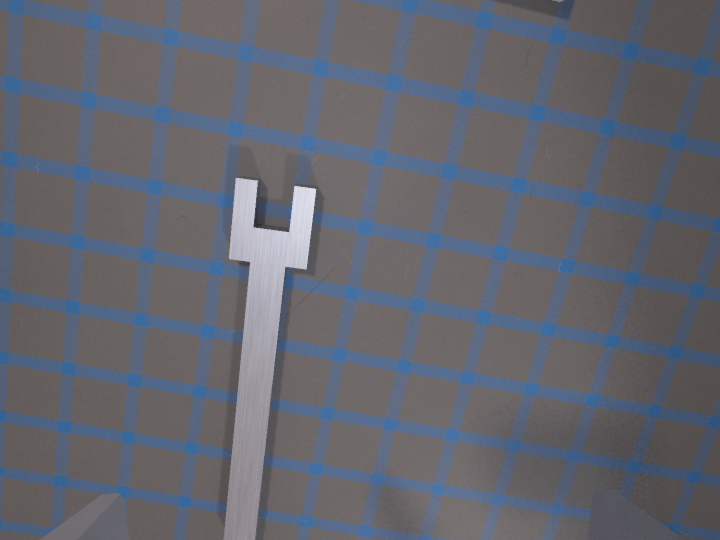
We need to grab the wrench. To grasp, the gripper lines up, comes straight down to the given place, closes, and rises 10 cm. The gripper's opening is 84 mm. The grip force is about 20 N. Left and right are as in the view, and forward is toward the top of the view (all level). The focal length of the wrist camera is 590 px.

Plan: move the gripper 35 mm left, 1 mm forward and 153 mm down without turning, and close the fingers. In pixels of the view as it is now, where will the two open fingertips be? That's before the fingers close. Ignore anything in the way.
(179, 279) and (374, 278)

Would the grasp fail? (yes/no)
yes
